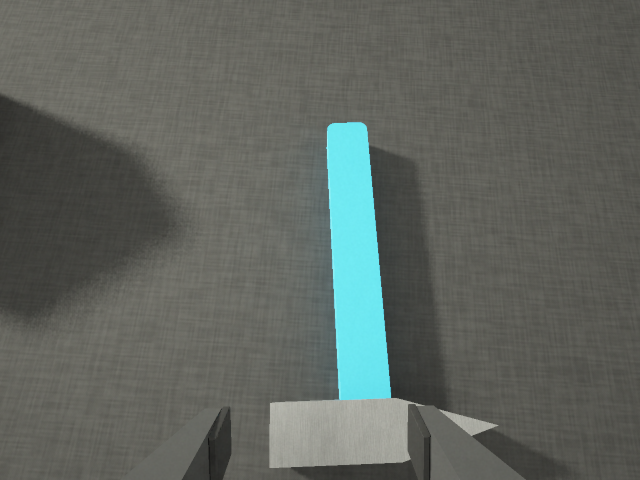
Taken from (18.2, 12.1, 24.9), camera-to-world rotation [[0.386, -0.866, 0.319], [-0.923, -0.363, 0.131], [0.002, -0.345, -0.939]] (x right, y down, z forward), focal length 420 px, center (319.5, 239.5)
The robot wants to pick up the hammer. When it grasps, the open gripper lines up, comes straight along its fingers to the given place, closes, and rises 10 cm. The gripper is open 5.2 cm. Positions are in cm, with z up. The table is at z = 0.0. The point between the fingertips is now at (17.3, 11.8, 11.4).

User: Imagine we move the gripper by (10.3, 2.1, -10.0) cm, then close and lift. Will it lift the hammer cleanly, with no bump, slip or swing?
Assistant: No.

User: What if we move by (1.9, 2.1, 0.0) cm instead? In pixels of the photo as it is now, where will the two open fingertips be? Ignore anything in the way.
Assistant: (199, 340) and (363, 338)

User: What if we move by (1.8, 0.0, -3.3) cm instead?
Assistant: (269, 375) and (405, 373)
